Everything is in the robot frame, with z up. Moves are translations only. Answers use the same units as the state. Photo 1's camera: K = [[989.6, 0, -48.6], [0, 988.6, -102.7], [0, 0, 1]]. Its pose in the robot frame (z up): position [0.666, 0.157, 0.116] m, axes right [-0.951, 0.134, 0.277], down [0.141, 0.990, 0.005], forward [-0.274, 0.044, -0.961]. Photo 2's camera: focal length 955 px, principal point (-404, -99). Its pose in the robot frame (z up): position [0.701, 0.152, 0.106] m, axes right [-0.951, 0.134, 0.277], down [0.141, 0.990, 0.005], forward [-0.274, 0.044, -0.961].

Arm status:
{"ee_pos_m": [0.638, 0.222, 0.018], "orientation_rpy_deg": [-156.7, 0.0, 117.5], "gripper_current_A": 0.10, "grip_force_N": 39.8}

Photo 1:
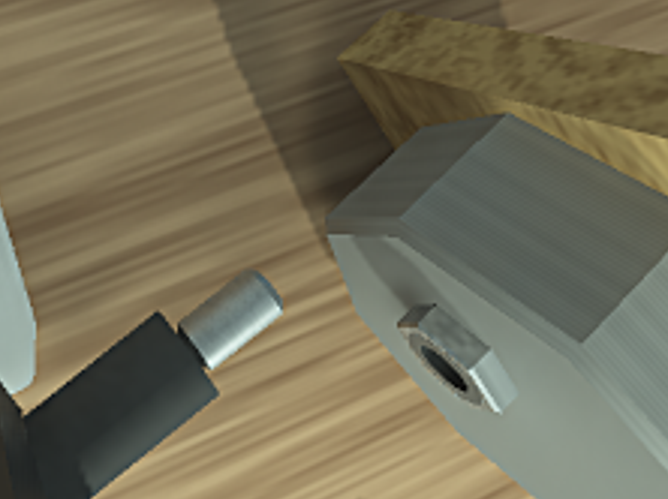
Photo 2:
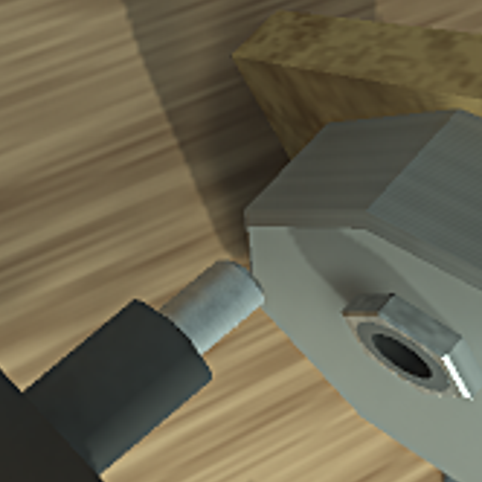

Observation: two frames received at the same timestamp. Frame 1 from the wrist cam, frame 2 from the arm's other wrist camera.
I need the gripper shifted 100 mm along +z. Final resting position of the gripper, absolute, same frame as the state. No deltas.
[0.638, 0.222, 0.118]

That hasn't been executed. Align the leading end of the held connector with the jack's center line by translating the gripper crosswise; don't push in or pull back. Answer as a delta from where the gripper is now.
[-0.010, 0.018, 0.002]
